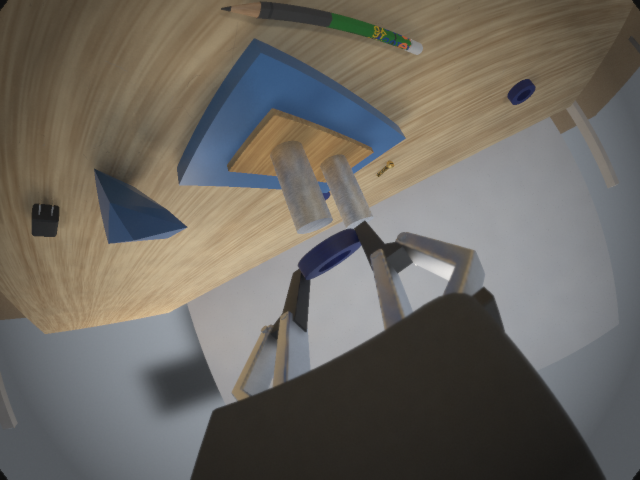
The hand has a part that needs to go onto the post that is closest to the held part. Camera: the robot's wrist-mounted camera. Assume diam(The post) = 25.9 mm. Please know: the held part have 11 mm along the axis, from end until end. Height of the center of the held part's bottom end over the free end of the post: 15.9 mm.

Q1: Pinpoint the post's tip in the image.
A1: (315, 226)
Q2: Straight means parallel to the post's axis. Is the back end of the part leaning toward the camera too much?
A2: Yes
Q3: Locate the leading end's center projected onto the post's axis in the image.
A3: (323, 247)
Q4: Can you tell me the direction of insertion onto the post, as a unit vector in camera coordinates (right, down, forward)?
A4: [-0.35, -0.92, 0.19]
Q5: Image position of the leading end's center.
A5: (326, 248)
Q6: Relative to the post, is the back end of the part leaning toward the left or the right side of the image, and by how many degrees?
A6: Toward the right side, 12 degrees
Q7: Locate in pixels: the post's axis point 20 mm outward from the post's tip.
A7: (325, 253)
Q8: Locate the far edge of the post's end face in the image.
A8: (316, 230)
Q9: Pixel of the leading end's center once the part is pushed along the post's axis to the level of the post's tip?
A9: (318, 227)
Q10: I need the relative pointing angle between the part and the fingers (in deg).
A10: 59°
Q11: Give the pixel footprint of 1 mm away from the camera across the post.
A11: 0.4
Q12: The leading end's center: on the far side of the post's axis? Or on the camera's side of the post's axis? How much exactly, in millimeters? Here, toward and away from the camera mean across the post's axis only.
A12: Hard to tell from this view: probably between 2.0 mm to the far side and 14.0 mm to the far side. I'd look again from closer, or from another side.
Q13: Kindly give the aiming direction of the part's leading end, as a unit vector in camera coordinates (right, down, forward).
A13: [-0.54, -0.81, 0.25]
